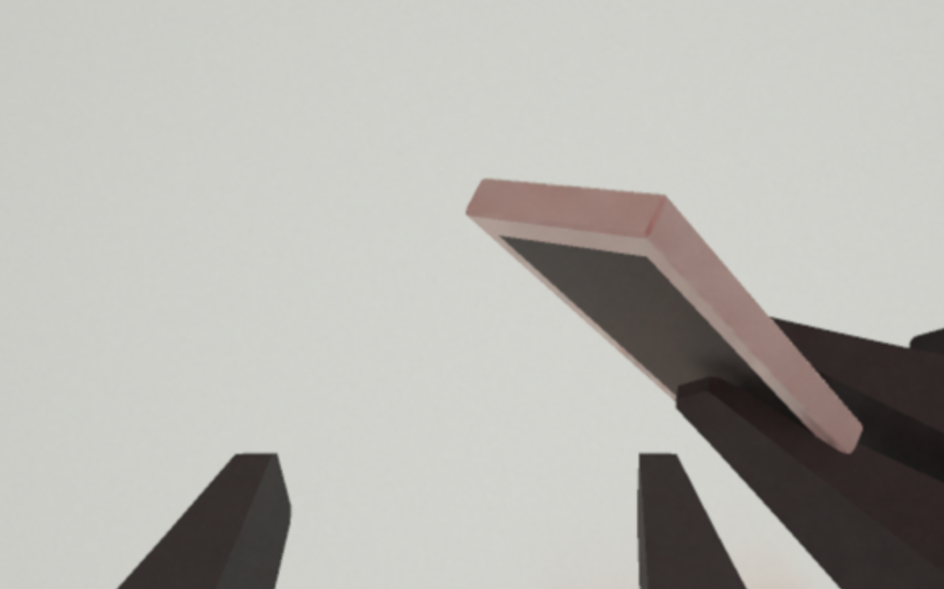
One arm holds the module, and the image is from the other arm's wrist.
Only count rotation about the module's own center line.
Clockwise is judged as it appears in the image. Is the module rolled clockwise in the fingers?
Yes
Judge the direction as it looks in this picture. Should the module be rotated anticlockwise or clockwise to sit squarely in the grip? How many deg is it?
18 degrees anticlockwise
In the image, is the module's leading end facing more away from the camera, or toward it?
Toward
